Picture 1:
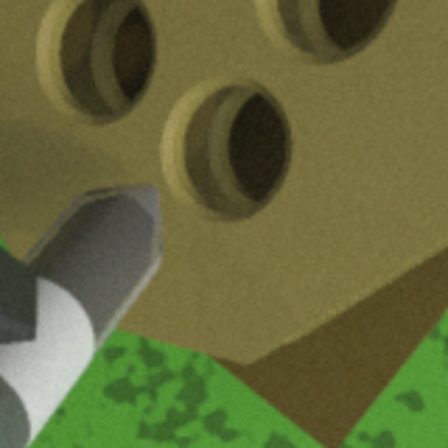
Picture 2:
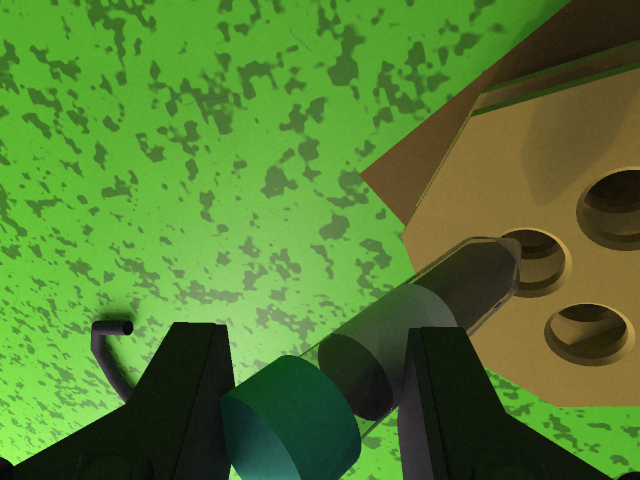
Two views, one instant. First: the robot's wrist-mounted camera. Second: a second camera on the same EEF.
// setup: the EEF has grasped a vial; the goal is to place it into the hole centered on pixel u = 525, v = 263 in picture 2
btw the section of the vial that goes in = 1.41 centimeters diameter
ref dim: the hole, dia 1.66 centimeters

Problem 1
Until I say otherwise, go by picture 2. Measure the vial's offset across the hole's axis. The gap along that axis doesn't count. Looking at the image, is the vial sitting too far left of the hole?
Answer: Yes
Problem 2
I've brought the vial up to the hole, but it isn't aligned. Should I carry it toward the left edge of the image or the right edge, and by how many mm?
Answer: The right edge, 2.9 mm
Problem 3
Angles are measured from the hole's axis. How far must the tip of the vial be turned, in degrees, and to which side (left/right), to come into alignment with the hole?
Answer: 21 degrees, left
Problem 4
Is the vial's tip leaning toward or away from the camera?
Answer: It's leaning away from the camera.
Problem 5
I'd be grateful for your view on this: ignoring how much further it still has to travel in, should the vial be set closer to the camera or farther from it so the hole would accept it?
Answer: farther
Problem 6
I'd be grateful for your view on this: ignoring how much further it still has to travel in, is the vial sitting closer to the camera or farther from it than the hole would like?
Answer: closer
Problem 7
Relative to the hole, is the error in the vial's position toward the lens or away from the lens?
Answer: Toward the lens
